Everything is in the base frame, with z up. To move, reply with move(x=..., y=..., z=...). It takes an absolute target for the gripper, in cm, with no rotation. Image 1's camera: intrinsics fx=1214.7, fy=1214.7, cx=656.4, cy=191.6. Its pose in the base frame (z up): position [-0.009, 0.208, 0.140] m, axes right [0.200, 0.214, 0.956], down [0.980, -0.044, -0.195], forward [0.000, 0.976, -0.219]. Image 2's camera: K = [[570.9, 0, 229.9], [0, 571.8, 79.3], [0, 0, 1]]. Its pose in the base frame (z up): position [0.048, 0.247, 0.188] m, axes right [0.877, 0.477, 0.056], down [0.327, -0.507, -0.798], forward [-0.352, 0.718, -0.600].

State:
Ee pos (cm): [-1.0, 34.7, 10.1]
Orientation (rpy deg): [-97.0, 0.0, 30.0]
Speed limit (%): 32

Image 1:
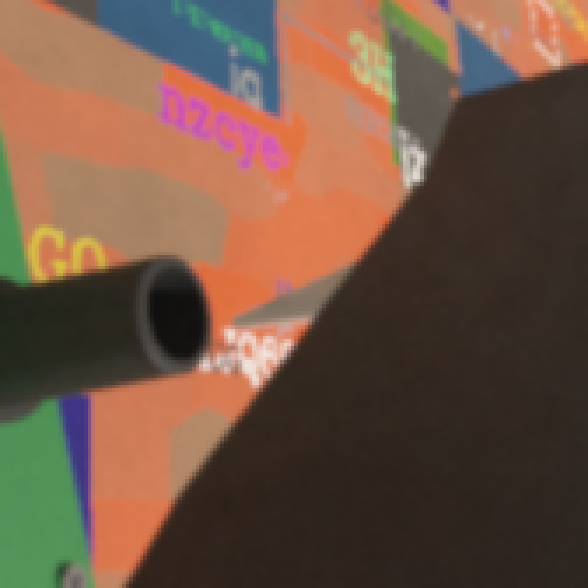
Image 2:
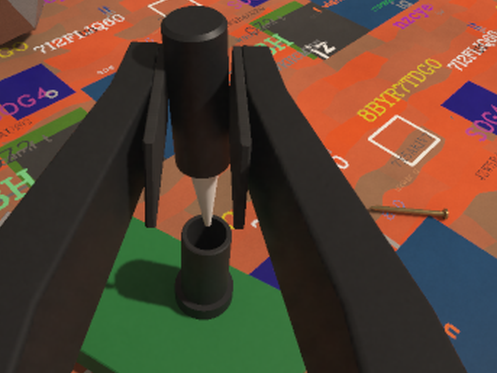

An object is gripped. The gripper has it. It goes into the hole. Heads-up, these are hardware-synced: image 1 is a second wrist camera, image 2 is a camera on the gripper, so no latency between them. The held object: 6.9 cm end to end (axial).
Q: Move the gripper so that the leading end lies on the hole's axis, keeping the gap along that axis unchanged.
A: move(x=-1.2, y=35.1, z=10.1)
